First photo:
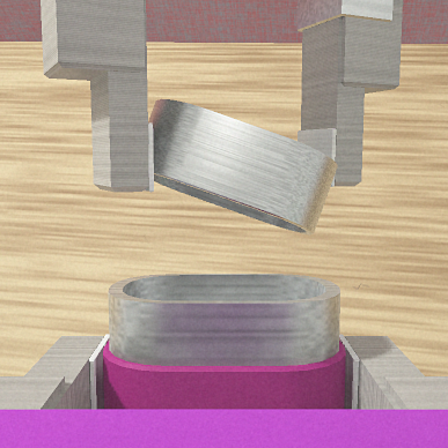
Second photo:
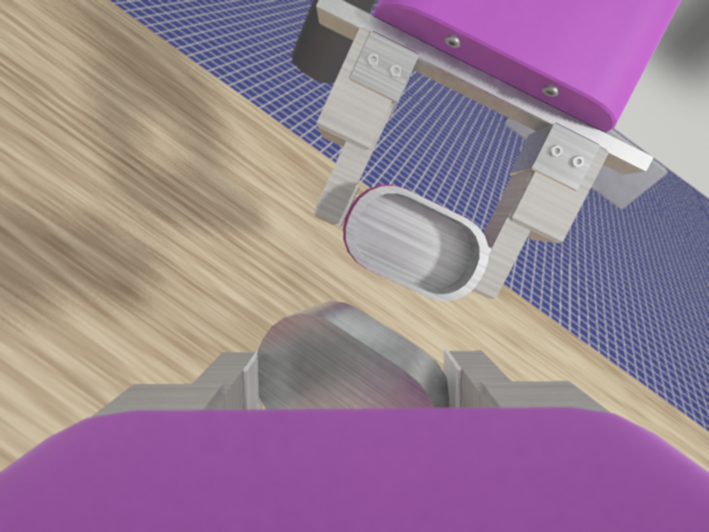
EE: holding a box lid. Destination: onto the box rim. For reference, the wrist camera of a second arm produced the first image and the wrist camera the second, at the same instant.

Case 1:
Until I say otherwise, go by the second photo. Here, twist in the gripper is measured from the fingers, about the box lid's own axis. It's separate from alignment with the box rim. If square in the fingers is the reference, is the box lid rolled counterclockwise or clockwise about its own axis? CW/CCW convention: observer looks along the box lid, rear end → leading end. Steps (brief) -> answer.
Across its leading end, its midline runs from (295, 327) to (442, 428)
Square in the fingers, that would run from (287, 364) to (453, 386)
So it's rolled about 28° clockwise
Answer: clockwise
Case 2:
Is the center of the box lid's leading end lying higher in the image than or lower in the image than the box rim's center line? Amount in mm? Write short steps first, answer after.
Leading end at (364, 375), box rim at (417, 244)
Gap along the axis ≈ 14.1 mm
Pushed straight on, it lands at (363, 359)
Its miss has a component of 114.7 px toward the bottom of the picture
Scale that way ≈ 3.11 px/mm
Offset = 114.7 / 3.11 = 36.9 mm
Answer: lower, 36.9 mm
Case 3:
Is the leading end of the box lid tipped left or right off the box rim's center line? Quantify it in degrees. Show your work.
Leading end at (364, 375)
10 mm back along its center line: (351, 387)
If it were straight, that would be at (365, 388)
The difference has a component of 13.8 px left
At about 3.74 px/mm, that's 13.8 / 3.74 = 3.7 mm
Its rear end leans asin(3.7 / 10) = 22° that way, so its leading end points right
Answer: right, 22°
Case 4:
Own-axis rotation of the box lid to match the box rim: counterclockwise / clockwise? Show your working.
Across its leading end, its midline runs from (295, 327) to (442, 428)
Matched to the box rim, that would run from (293, 330) to (443, 424)
So it's rolled about 2° clockwise
Answer: counterclockwise
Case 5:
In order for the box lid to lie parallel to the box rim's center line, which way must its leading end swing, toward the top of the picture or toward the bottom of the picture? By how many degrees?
up, 1°
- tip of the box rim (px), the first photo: (224, 286)
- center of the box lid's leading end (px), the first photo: (222, 202)
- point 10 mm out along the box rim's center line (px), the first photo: (224, 237)
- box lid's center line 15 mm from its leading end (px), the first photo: (241, 150)
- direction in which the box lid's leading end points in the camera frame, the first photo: [-0.34, 0.94, -0.03]
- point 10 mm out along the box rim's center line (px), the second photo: (422, 246)
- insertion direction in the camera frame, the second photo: [-0.01, -0.11, 0.99]
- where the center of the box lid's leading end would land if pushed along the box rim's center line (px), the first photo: (222, 254)
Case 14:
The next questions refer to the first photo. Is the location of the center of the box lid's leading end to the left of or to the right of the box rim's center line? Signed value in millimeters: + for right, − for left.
-0.5
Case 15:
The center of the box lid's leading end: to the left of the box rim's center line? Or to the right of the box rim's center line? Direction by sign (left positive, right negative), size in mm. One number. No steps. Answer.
+0.5
